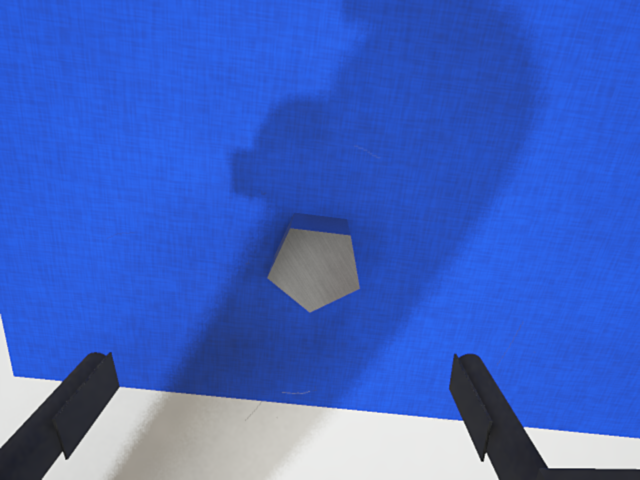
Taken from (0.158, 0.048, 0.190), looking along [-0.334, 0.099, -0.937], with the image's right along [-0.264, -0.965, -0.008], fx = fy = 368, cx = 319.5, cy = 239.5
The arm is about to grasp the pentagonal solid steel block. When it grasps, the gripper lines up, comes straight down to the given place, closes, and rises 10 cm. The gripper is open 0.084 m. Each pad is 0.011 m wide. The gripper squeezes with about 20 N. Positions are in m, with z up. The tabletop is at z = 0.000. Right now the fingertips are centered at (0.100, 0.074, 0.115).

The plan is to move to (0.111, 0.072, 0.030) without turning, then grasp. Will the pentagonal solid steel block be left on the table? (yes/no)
yes

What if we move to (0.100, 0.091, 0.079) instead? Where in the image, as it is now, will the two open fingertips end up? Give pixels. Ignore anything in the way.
(126, 310) and (368, 310)

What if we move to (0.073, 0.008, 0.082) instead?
(378, 325) and (626, 326)
